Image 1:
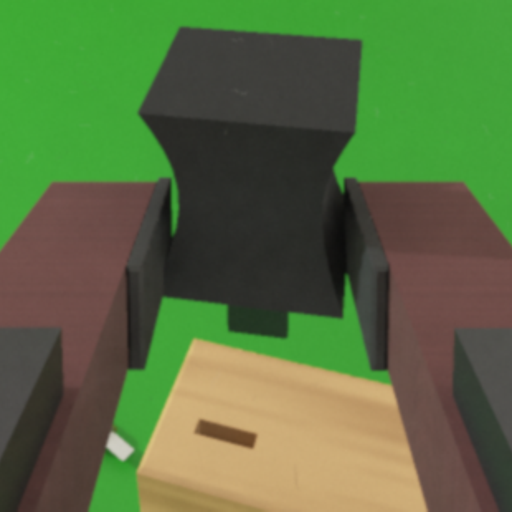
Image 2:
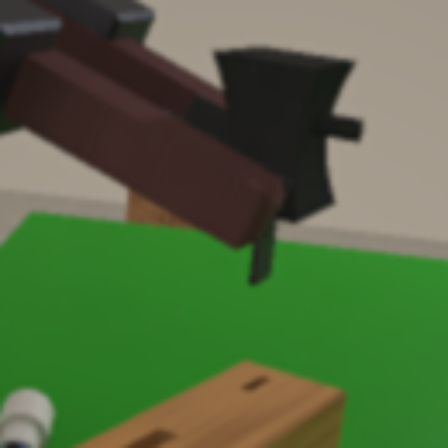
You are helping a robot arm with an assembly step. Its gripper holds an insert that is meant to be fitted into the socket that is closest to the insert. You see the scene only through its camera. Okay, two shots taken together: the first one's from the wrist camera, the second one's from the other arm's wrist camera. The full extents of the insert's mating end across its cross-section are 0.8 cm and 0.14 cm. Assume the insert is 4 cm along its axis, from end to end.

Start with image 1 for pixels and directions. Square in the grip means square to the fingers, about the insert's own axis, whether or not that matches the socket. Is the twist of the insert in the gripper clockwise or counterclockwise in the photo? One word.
clockwise
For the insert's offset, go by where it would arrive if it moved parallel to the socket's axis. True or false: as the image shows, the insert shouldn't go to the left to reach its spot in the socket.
False
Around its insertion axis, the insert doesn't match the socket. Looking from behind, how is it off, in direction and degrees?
Counter-clockwise by 7°
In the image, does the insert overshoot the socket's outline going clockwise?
No.
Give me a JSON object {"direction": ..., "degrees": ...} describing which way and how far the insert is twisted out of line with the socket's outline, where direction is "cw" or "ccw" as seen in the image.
{"direction": "ccw", "degrees": 7}
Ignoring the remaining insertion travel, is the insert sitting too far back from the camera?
No.
